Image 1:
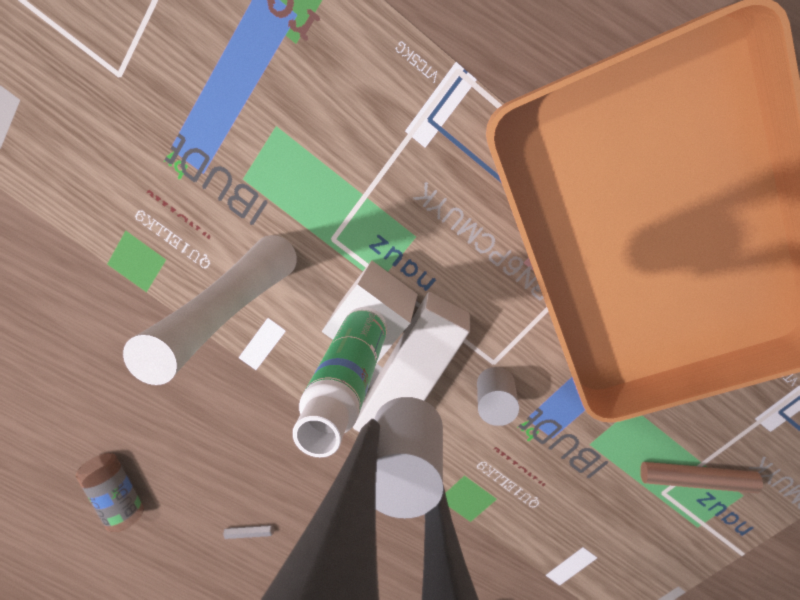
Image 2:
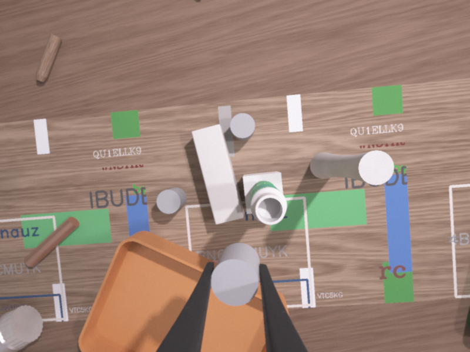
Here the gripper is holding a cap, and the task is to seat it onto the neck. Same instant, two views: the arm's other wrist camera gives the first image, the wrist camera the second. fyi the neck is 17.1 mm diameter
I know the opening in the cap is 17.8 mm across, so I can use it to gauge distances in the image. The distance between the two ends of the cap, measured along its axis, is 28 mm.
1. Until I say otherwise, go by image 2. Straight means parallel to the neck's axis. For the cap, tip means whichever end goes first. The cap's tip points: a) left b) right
b

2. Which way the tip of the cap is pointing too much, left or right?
It points too much to the right.

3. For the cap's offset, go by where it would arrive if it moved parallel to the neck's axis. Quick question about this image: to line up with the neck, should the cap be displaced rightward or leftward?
It should be displaced rightward.

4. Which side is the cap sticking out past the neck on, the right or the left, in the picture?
left

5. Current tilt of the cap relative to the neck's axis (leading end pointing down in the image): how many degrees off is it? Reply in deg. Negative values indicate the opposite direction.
-1

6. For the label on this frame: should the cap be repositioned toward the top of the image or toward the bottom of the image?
Top

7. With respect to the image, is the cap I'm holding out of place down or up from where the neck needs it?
down

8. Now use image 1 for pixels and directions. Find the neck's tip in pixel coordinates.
(316, 437)

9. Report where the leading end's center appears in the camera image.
(408, 425)

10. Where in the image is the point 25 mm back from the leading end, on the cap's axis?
(402, 478)

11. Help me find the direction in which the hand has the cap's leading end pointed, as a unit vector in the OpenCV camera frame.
[0.07, -0.38, 0.92]

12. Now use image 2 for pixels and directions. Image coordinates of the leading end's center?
(239, 262)

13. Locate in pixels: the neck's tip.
(270, 210)

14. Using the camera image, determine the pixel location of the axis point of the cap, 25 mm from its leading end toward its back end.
(235, 279)

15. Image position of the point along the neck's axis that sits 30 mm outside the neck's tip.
(274, 219)

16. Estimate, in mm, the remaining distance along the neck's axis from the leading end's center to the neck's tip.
3.8 mm

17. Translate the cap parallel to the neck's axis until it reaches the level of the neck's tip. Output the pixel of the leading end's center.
(239, 260)

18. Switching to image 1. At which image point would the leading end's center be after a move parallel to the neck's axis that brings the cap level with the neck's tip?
(409, 419)

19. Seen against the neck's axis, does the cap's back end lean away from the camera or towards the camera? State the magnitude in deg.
0°
